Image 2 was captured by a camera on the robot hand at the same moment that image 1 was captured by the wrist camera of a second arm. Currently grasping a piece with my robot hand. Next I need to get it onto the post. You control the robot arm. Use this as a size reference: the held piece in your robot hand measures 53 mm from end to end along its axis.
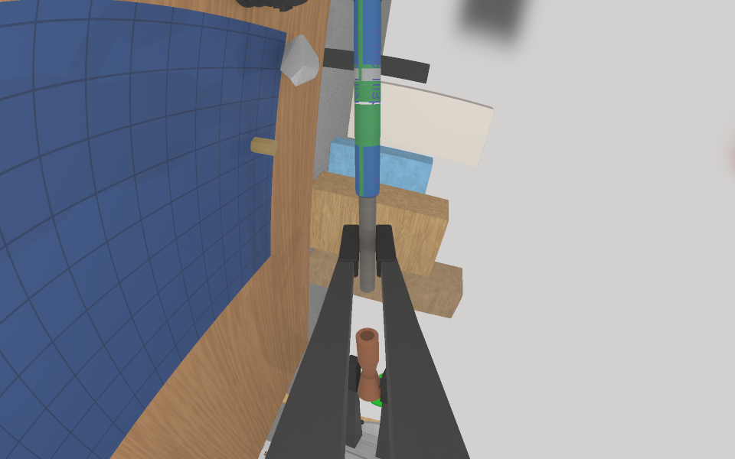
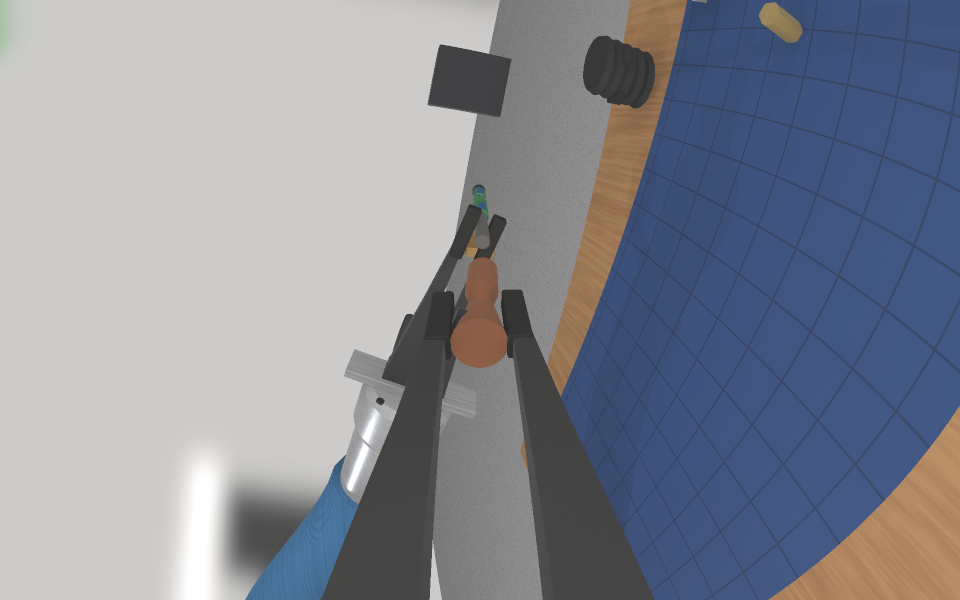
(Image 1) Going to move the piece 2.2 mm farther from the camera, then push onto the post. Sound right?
No. Swing the piece's tail end 2° left, pivoting on its leading end. Then make that move, and push it straight on.
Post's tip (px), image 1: (367, 288)
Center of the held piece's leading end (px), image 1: (367, 335)
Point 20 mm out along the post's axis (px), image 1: (367, 320)
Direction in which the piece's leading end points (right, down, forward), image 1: [-0.04, -0.89, -0.46]
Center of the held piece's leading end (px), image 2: (482, 271)
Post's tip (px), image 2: (482, 242)
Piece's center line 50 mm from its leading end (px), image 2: (479, 338)
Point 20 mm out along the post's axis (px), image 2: (483, 258)
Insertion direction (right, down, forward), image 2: [-0.02, -0.45, 0.90]
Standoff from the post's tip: 28.9 mm
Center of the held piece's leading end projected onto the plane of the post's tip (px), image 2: (481, 247)
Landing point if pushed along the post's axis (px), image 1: (367, 292)
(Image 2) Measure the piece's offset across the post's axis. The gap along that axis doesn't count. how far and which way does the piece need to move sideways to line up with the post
0.8 mm right
